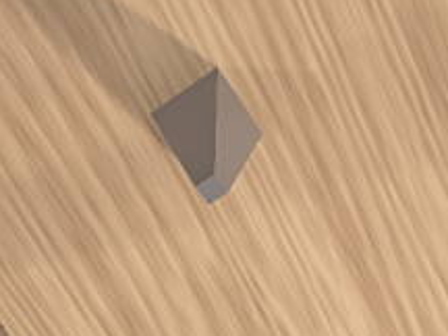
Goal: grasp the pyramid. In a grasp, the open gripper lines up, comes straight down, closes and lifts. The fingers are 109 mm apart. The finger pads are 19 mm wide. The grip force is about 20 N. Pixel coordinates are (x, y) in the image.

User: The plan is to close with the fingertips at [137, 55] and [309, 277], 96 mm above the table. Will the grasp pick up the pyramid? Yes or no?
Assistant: Yes
